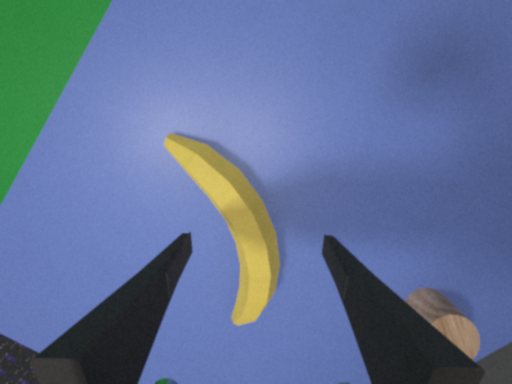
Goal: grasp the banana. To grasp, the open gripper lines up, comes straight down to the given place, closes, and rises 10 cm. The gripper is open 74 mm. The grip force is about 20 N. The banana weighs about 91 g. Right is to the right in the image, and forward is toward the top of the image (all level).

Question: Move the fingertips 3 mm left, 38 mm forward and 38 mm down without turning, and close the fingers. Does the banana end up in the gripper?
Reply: No.

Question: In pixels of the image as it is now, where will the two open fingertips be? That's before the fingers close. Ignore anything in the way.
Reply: [198, 161] and [309, 163]

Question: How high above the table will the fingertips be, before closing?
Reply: 17 mm
